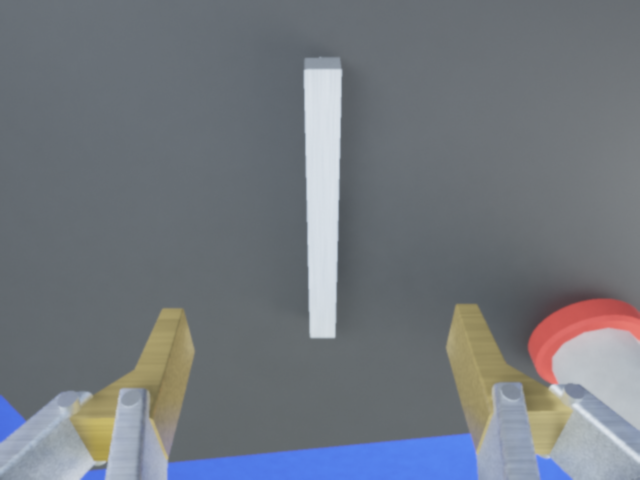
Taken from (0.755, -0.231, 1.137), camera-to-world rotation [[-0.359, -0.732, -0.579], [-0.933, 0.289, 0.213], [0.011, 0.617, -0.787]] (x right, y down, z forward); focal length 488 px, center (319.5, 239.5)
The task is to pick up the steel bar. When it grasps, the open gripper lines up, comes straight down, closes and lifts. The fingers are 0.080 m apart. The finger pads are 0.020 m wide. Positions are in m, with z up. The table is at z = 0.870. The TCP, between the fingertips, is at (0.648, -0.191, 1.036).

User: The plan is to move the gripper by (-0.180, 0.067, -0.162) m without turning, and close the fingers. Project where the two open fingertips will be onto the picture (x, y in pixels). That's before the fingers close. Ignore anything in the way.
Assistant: (271, 338) and (370, 336)

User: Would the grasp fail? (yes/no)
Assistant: yes

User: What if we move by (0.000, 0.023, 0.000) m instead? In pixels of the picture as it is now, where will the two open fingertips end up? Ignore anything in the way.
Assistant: (124, 349) and (377, 345)
